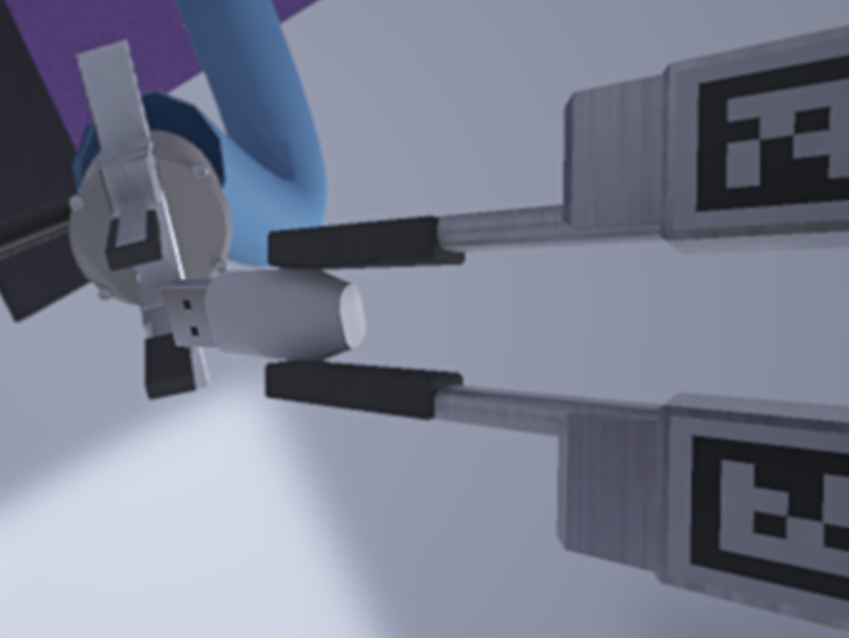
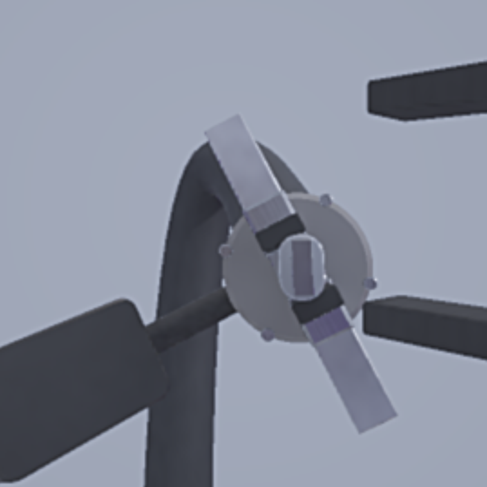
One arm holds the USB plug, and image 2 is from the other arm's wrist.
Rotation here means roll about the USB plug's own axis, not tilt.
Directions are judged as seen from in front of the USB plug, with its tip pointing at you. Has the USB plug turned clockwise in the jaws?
yes
